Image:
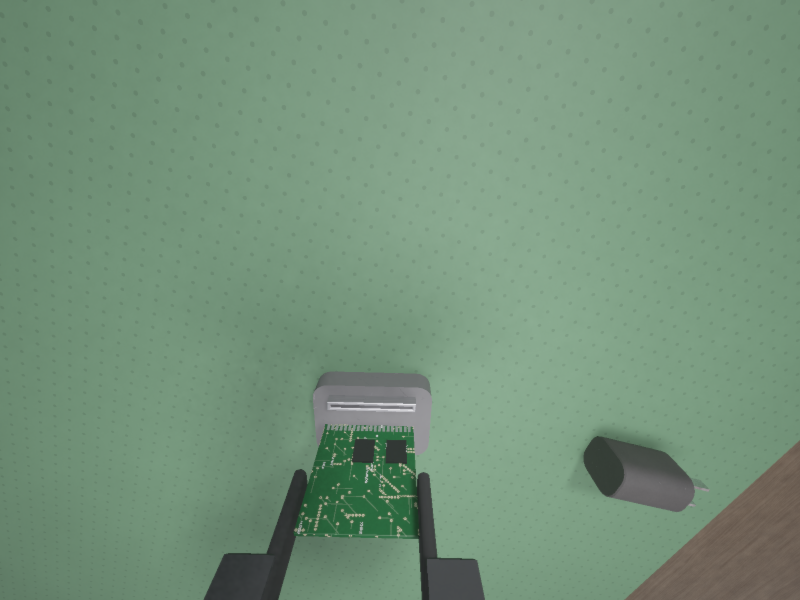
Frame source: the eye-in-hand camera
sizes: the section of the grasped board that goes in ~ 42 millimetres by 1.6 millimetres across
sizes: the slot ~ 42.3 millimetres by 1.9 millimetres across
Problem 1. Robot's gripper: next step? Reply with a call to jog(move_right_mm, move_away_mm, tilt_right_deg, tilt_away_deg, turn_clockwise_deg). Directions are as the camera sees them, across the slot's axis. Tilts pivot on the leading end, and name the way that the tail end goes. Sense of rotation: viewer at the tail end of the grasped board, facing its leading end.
jog(0.0, 0.0, 0, 0, 0)
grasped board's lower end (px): (369, 426)
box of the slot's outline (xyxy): [330, 405, 412, 410]
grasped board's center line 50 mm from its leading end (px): (356, 533)
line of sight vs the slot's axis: 39.8°
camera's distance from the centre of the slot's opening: 17.8 cm
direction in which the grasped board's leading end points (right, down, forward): [0.01, -0.38, 0.93]
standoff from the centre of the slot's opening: 13.4 mm
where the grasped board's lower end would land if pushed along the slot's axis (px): (371, 407)
